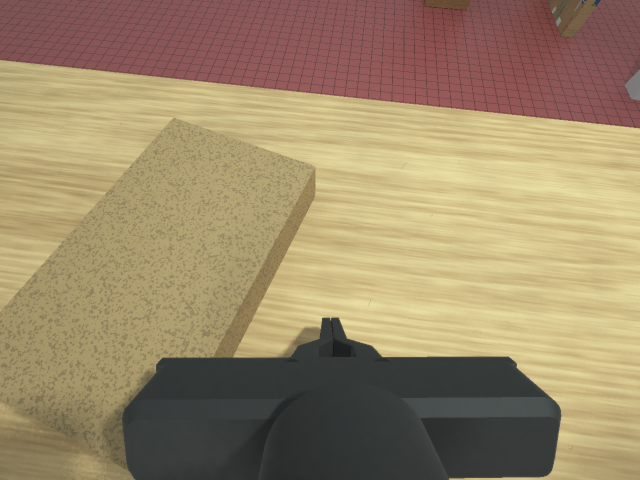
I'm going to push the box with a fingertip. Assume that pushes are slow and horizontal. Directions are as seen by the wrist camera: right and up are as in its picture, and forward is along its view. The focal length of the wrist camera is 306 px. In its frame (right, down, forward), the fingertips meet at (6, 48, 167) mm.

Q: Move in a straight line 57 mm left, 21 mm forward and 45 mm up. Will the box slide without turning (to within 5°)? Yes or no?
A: No

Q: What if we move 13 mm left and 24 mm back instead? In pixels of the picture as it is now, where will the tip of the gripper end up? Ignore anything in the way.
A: (304, 342)
